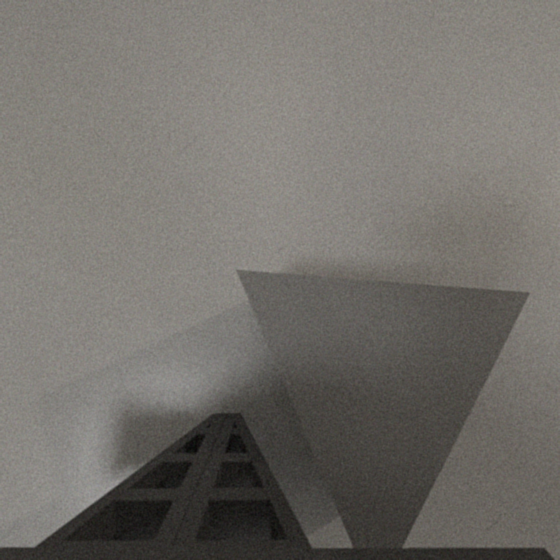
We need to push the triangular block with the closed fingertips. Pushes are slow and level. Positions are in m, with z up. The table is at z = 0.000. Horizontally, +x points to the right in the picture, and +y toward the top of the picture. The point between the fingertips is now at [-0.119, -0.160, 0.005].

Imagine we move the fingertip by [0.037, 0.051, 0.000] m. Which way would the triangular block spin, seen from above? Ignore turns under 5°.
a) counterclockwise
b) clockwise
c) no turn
b

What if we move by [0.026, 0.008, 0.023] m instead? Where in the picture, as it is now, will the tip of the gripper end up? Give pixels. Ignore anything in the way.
[308, 412]

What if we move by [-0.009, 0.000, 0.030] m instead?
[172, 451]
